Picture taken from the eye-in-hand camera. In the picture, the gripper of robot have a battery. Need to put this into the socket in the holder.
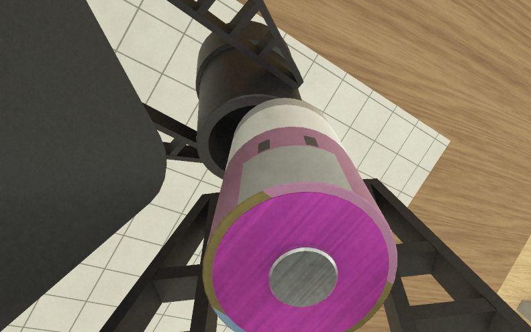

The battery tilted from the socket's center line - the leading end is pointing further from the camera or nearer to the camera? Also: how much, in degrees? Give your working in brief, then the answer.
If it were straight, the battery would be seen about 39° from end-on
It's seen about 19° from end-on
Its rear end leans 39 - 19 = 20° nearer to the camera, so its leading end points further from the camera
Answer: Further, 20°
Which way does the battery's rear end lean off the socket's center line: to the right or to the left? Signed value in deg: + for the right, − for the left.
-2
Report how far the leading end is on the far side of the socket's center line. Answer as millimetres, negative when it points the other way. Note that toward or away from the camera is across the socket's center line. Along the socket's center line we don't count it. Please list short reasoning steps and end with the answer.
Leading end at [284, 148], socket at [255, 144]
Gap along the axis ≈ 18.2 mm
Pushed straight in, it lands at [275, 109]
Its miss has a component of 31.4 px nearer to the camera
Scale that way ≈ 2.73 px/mm
Offset = 31.4 / 2.73 = 11.5 mm
Answer: -11.5
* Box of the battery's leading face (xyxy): [232, 97, 335, 194]
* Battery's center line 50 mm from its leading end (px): [302, 273]
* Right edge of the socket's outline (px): [301, 136]
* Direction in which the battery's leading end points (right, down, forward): [-0.11, -0.29, 0.95]
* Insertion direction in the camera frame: [-0.19, -0.59, 0.79]
